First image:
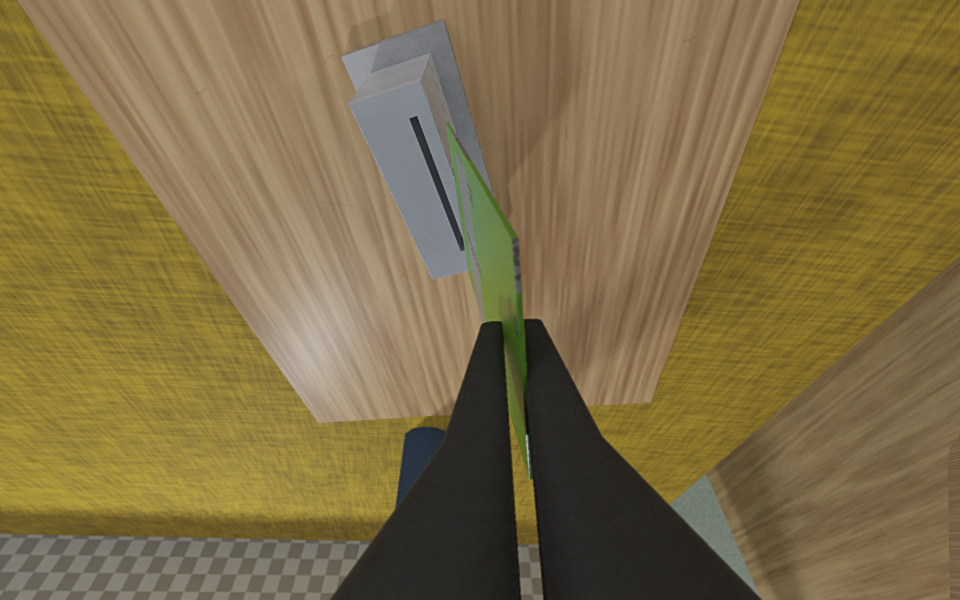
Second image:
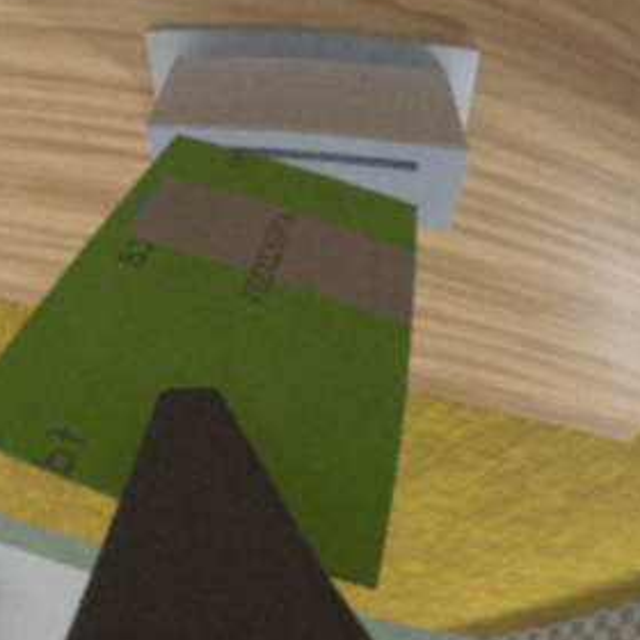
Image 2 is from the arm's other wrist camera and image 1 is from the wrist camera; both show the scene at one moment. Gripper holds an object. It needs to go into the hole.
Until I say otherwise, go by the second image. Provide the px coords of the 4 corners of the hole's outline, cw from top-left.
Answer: (186, 144), (418, 162), (416, 171), (188, 153)

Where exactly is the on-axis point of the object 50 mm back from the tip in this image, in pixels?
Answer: (238, 312)

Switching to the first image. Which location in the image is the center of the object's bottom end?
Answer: (459, 205)

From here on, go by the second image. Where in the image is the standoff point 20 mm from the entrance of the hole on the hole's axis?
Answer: (296, 209)

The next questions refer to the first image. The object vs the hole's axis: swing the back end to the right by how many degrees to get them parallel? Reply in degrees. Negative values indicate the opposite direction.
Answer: -8

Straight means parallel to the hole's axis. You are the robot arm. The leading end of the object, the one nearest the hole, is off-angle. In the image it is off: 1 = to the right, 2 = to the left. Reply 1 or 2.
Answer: 2

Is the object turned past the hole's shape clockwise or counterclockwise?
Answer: clockwise

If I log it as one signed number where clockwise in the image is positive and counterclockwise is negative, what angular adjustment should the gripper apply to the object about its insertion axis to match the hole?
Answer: -10°

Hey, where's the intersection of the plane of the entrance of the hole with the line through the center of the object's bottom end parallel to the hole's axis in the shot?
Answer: (460, 185)

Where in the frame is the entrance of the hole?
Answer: (441, 192)

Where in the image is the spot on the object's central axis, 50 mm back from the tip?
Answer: (485, 278)

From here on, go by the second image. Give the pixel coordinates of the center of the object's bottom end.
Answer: (296, 167)

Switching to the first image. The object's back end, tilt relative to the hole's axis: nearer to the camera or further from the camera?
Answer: nearer

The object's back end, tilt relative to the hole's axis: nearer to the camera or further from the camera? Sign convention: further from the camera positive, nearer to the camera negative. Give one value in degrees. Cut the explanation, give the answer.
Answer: -10

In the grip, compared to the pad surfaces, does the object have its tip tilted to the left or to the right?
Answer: left

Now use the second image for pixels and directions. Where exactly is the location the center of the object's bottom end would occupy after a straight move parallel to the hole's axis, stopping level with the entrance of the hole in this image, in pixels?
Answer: (300, 129)

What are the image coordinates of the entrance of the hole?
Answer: (302, 155)

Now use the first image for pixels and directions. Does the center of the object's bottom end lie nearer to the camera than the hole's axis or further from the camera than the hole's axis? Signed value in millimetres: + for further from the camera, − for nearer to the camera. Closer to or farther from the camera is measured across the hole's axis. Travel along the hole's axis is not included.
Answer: -3

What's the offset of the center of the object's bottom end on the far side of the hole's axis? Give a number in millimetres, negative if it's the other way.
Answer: -3
